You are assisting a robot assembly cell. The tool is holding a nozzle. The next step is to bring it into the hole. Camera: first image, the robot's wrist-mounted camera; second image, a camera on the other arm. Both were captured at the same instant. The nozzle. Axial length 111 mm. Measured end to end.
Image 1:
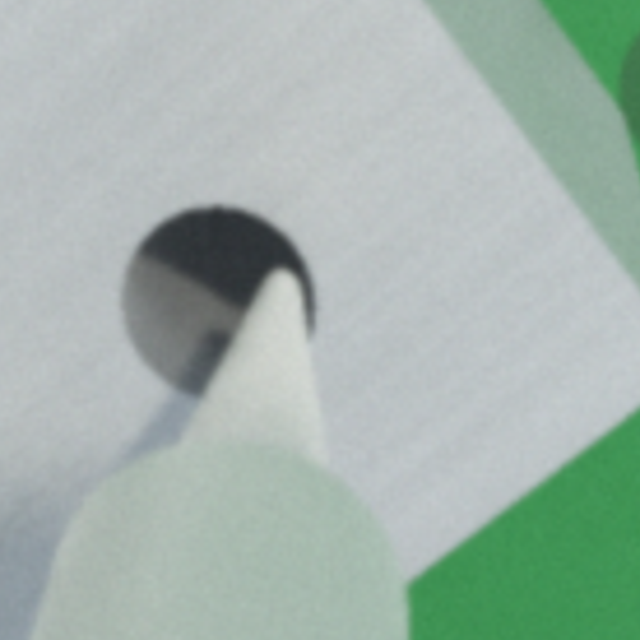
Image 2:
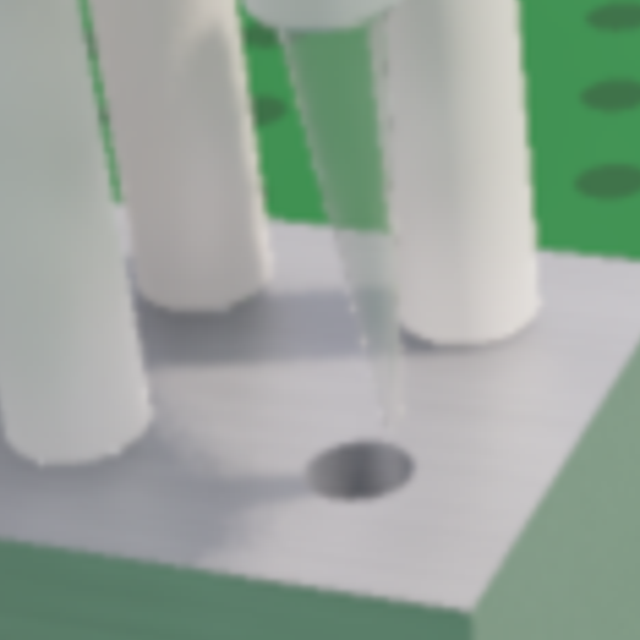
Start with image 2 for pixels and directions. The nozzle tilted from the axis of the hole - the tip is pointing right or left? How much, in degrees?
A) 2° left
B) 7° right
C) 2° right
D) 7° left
C
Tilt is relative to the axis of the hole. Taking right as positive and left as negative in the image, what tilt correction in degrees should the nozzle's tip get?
-2°
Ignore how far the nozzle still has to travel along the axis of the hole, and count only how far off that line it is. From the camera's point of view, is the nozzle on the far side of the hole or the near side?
The near side
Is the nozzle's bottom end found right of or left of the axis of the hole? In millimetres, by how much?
right, 3.9 mm
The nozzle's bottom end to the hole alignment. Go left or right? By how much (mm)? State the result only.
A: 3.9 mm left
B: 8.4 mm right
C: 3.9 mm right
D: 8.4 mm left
A
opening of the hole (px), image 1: [218, 304]
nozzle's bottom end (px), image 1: [280, 290]
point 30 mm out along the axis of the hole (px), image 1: [179, 475]
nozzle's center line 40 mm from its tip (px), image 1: [235, 575]
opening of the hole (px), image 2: [359, 470]
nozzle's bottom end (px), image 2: [394, 423]
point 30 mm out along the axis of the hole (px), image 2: [324, 191]
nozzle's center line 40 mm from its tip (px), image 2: [334, 32]
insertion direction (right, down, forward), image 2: [0.07, 0.76, 0.64]
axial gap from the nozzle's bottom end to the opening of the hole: 6.3 mm
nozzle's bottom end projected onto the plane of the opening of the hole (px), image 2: [400, 479]
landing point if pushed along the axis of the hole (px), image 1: [285, 260]
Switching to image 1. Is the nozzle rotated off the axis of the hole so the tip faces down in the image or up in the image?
up
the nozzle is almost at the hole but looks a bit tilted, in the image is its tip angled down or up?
its tip is angled up.
